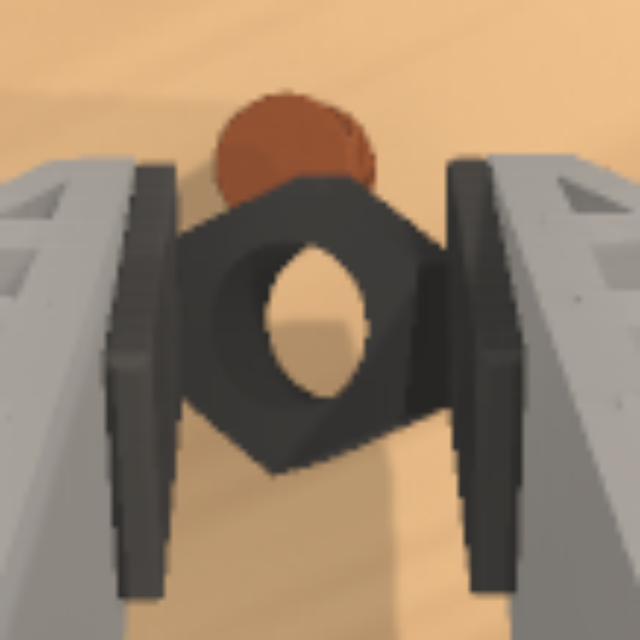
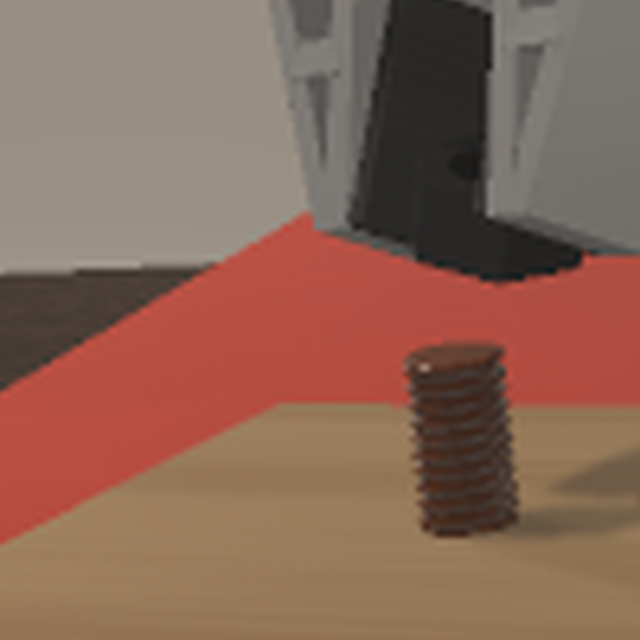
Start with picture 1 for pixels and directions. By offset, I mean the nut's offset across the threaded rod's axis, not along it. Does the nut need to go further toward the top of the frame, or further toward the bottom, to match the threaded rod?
Further toward the top
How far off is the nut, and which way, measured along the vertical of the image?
8.1 mm toward the bottom
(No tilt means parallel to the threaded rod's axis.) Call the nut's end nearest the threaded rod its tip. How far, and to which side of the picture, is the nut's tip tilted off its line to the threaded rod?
16° to the right
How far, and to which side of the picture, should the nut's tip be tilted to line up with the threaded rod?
16° to the left
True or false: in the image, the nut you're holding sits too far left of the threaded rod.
False
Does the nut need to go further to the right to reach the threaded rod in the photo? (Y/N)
N
